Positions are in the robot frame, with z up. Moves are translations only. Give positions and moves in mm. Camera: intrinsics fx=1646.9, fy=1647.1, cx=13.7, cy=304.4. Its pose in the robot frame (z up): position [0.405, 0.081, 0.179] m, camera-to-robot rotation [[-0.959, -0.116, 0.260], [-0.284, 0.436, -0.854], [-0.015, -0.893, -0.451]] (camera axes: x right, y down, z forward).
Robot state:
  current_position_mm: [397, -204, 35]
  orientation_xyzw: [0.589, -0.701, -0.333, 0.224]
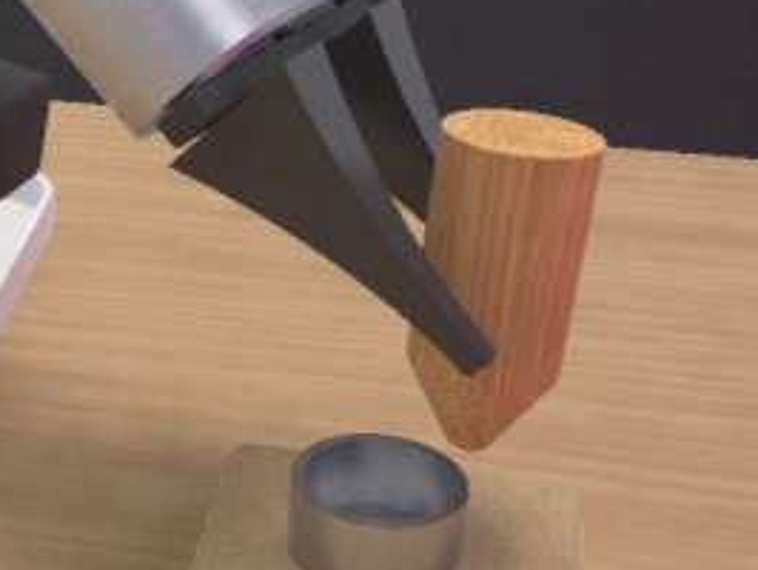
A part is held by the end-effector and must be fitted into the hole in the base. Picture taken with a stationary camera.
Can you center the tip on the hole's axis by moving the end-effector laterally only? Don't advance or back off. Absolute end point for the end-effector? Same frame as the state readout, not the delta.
[412, -197, 35]
